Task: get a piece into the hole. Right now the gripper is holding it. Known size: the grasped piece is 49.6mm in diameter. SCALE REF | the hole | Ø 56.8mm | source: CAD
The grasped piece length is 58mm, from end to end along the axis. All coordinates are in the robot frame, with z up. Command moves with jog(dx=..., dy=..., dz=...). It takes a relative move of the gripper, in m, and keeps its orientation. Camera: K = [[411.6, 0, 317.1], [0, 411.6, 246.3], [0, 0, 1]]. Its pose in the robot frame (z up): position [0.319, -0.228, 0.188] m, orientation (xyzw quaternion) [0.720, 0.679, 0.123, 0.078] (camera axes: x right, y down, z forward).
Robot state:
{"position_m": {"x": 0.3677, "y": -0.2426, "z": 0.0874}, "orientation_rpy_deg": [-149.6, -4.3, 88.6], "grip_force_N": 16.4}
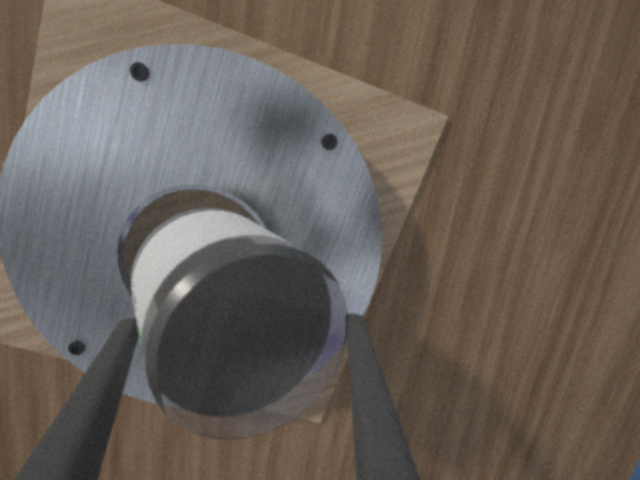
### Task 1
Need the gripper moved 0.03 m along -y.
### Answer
jog(dx=0.0000, dy=-0.0300, dz=0.0000)

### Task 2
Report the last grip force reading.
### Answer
16.4 N
